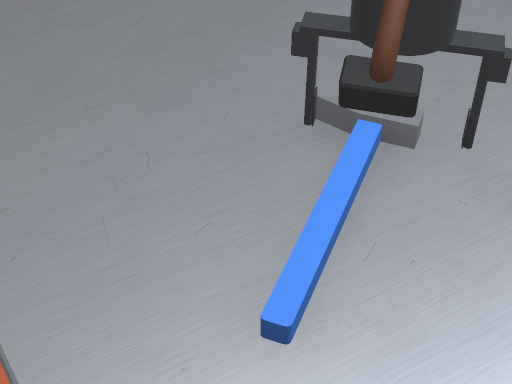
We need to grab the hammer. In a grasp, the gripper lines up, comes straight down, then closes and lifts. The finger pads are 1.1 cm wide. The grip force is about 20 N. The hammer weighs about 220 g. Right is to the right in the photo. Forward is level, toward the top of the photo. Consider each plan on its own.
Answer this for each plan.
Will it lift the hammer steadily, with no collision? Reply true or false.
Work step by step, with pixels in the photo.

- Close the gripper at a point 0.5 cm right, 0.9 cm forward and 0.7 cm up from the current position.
Open fingertips: [320, 107] and [467, 128]
Their height above the table: 1.7 cm
Way in: clear.
The fingers overlap it by 0.3 cm from their tips.
They meet a corner or a slope.
That's too steep for friction to hold.
Answer: false

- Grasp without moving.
Open fingertips: [314, 122] and [461, 143]
Their height above the table: 1.0 cm
Way in: clear.
The fingers overlap it by 1.0 cm from their tips.
Width at the pads: 4.4 cm
Once gripped, the pads press on it about 5° from head-on.
Weight: about 220 g
Center of mass: [370, 133], 1.0 cm horizontally from the middle of where it's gripped
The pads can hold that.
Answer: true

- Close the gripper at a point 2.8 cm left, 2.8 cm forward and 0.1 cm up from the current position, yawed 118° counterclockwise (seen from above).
Open fingertips: [321, 73] and [369, 151]
Their height above the table: 1.1 cm
Way in: a finger hits the hammer at [363, 148].
Answer: false
